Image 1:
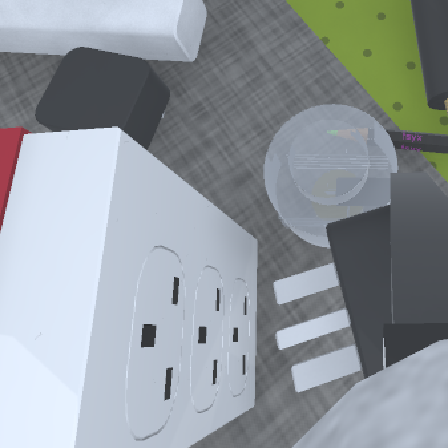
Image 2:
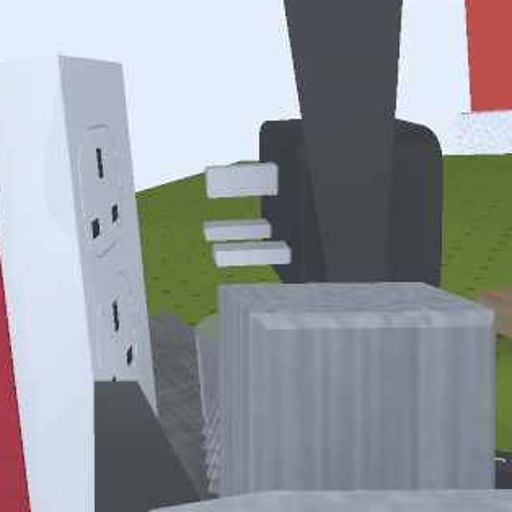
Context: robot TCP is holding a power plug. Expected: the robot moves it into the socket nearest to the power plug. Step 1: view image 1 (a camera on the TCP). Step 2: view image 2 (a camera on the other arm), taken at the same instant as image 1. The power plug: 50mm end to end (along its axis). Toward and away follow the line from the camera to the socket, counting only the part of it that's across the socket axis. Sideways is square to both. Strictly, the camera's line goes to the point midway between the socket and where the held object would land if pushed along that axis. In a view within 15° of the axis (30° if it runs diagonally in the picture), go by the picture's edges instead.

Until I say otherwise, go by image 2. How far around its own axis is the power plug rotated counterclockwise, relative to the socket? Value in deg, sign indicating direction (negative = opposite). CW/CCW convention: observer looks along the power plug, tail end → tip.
4

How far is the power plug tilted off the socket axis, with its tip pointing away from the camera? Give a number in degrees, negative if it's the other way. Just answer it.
-13

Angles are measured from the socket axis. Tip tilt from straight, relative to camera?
13° toward the camera.

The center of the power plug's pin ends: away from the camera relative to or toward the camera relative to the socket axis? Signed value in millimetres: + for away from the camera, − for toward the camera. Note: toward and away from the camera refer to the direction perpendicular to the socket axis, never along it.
-1.7

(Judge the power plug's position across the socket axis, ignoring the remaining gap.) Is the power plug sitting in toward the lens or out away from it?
in
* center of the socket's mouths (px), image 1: [159, 335]
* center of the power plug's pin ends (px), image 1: [281, 337]
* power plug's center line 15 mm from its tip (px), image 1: [335, 319]
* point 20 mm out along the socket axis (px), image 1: [238, 328]
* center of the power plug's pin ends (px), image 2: [207, 209]
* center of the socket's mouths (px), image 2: [102, 188]
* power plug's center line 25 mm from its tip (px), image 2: [302, 204]
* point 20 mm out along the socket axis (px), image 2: [170, 183]
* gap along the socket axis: 29.7 mm
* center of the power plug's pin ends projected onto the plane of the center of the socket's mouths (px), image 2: [102, 214]
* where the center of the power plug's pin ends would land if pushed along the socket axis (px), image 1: [168, 347]

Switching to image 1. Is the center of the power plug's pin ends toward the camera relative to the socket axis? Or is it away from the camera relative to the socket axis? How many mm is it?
7.1 mm away

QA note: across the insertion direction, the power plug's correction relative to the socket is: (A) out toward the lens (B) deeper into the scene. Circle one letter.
A
